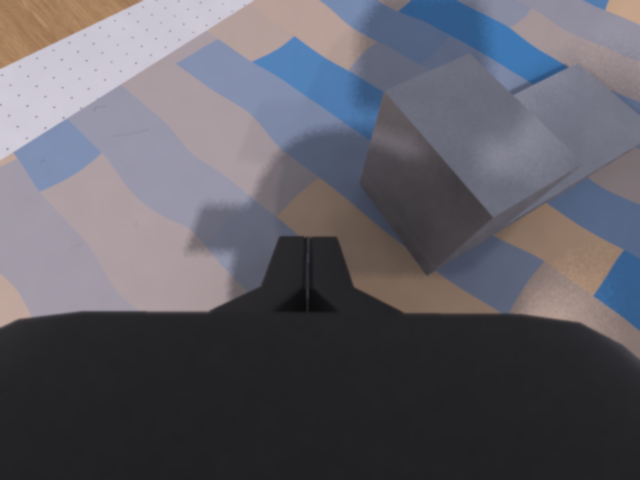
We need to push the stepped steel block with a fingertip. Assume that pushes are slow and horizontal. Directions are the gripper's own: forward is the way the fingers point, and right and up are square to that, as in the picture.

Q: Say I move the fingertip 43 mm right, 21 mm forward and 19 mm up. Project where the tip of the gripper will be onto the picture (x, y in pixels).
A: (431, 187)

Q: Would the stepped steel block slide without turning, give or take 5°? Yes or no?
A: Yes

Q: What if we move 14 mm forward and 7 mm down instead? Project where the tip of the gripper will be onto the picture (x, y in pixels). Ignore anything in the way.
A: (307, 260)

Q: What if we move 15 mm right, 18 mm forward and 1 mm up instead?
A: (350, 235)

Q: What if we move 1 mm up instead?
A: (307, 258)
